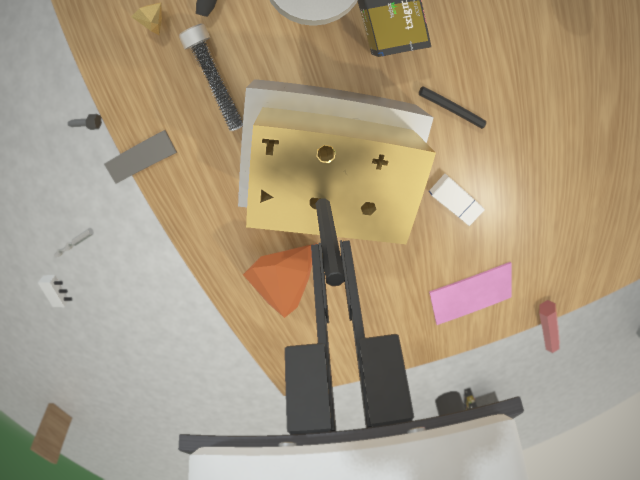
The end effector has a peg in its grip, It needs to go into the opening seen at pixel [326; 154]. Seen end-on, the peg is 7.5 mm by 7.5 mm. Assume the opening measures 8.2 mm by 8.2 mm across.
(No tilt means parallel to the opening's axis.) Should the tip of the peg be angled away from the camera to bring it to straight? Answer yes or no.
yes
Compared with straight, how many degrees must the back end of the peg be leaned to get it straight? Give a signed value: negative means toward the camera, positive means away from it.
-2°
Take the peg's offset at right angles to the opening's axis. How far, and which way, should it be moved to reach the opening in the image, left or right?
5.1 mm right
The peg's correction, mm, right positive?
5.1 mm
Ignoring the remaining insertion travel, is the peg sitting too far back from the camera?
Yes.
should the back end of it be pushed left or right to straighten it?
left
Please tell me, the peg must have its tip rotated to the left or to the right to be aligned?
To the right.
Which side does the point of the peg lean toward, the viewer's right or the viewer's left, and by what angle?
The viewer's left, 2°
